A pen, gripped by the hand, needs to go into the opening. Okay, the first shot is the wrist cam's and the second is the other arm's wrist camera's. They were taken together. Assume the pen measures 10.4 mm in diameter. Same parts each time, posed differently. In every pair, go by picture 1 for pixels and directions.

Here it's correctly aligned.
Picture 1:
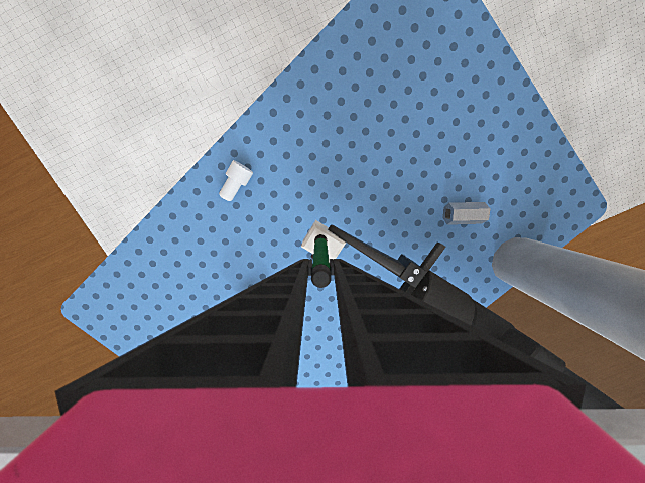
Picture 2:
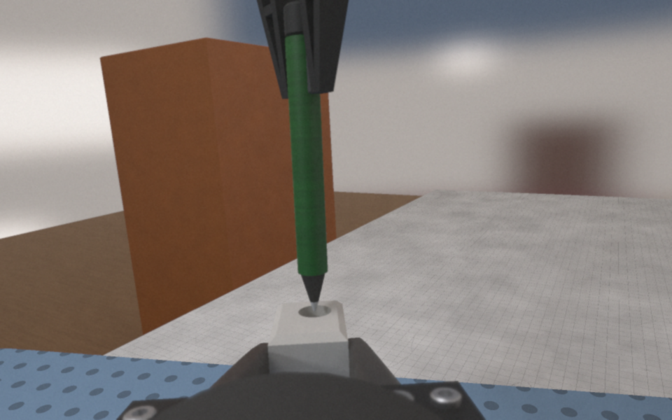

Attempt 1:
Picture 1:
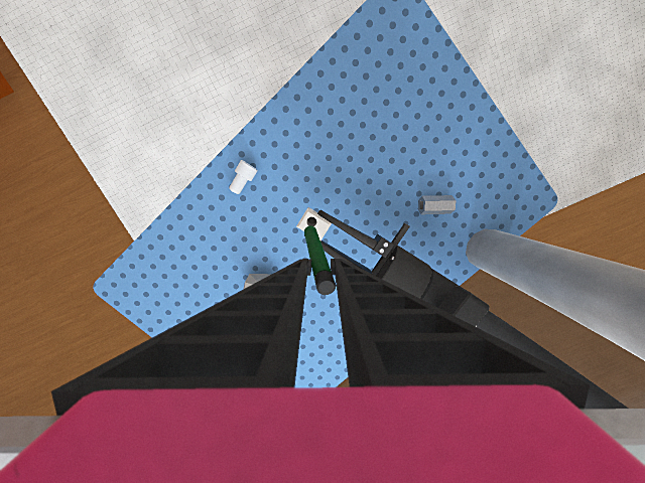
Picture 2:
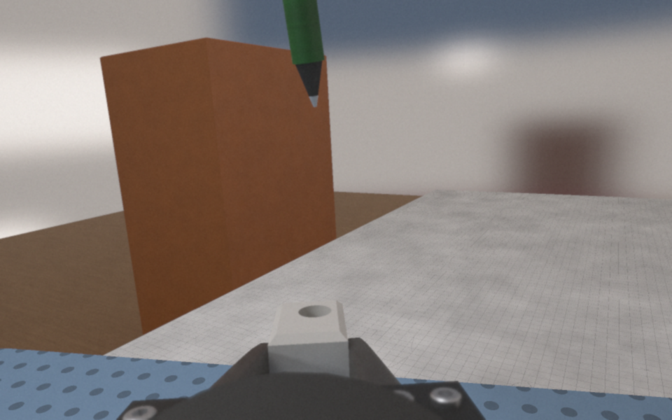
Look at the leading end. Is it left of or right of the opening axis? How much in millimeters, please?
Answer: Left, 0.3 mm
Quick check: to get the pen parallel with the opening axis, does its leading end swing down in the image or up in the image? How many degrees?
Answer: Down, 11 deg
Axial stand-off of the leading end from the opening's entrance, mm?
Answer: 69.9 mm

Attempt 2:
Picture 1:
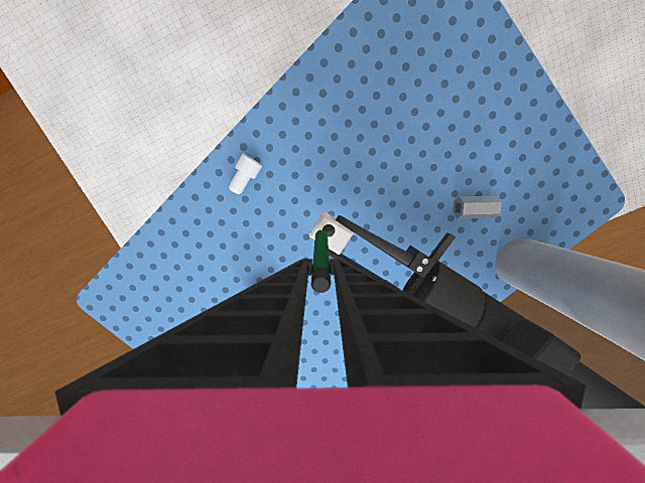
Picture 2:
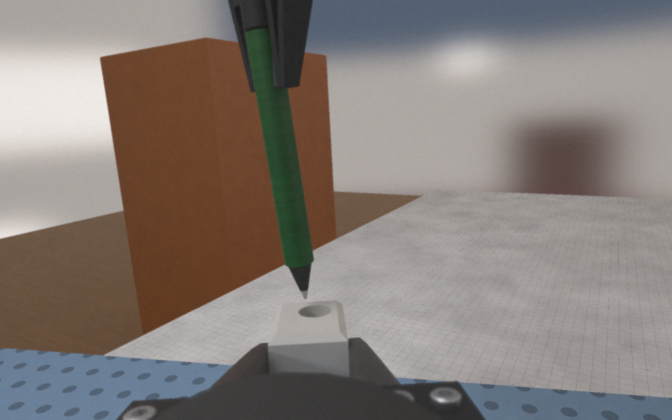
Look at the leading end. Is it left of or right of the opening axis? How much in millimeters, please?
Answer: Left, 6.4 mm
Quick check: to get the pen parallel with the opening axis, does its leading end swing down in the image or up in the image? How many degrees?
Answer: Down, 7 deg
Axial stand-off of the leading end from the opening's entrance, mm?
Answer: 2.8 mm
